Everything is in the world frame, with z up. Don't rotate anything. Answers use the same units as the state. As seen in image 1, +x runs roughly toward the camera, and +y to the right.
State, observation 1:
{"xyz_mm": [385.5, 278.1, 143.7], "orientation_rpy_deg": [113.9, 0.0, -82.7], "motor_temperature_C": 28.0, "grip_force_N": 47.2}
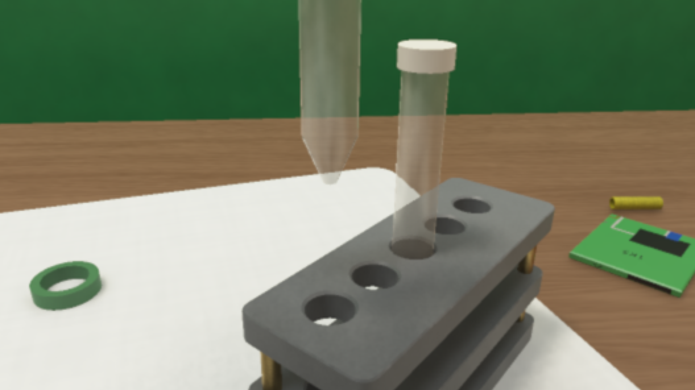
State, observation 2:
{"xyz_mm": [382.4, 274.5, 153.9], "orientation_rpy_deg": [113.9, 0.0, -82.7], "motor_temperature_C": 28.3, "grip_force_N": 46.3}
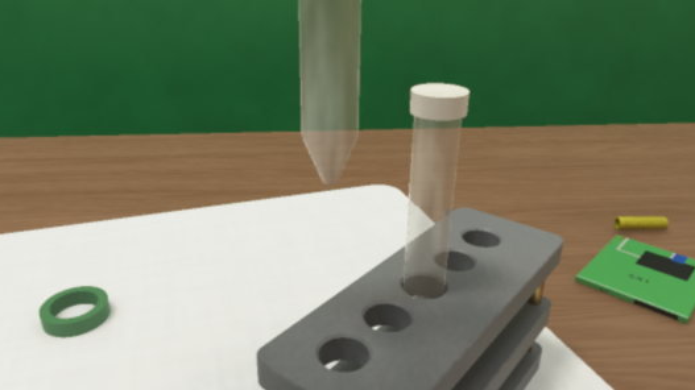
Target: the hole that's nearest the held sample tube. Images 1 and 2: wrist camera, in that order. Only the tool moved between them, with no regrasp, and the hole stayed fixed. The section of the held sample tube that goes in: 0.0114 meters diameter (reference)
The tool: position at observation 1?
[385.5, 278.1, 143.7]

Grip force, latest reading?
46.3 N

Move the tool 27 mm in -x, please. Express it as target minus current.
[-27.0, 0.0, 0.0]
